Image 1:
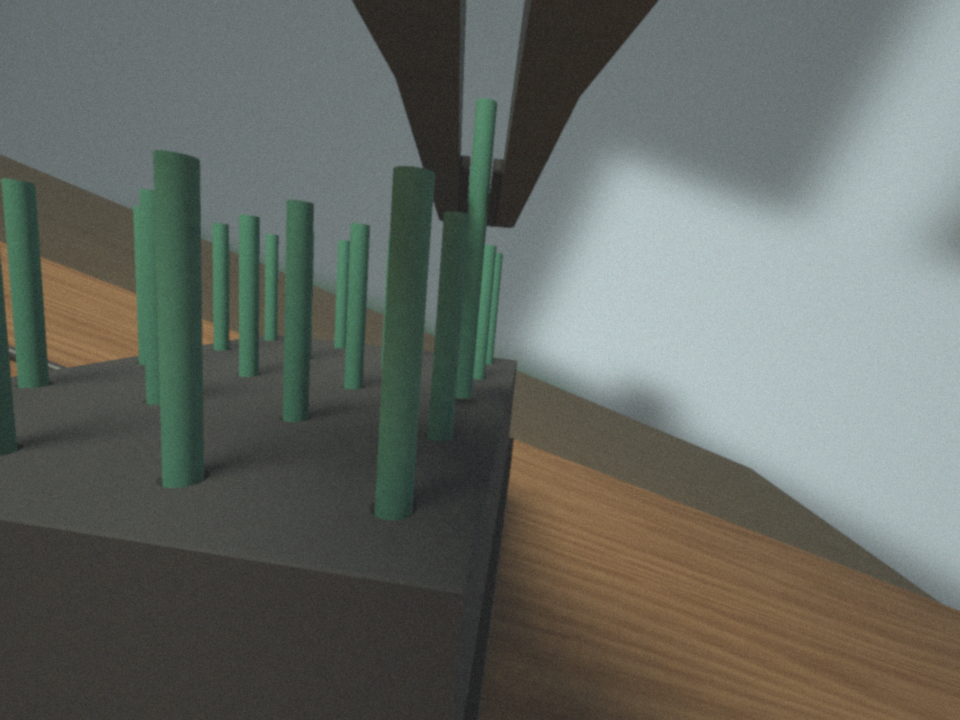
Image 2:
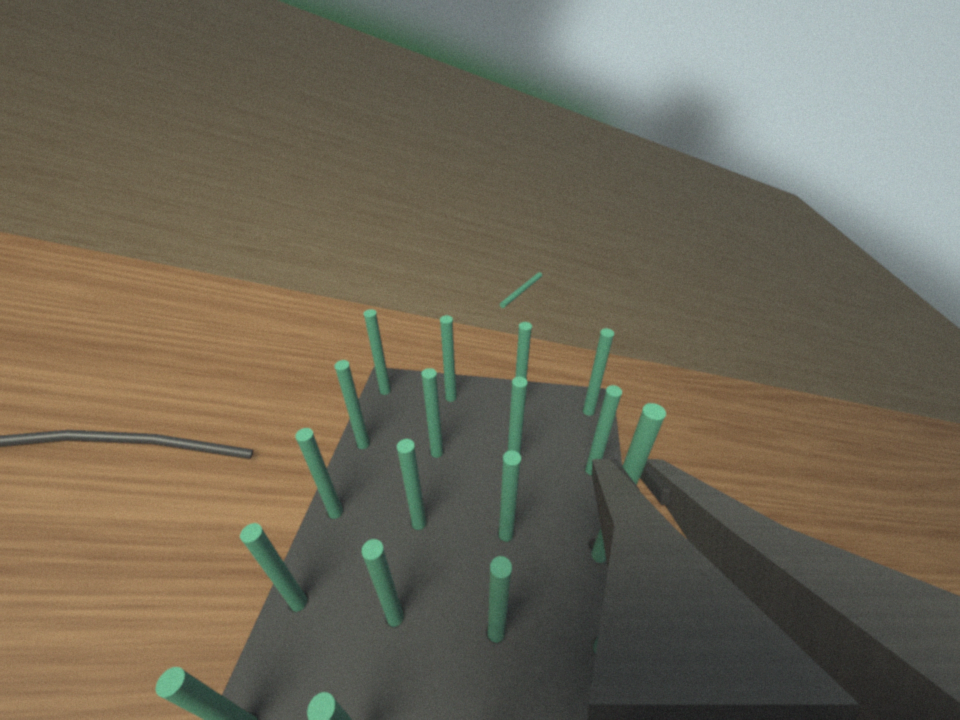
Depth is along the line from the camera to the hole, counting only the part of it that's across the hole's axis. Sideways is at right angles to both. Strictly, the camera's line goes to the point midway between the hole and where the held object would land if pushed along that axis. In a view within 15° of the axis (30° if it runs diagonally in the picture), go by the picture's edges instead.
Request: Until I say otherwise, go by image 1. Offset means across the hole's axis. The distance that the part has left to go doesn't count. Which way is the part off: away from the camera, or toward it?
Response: toward
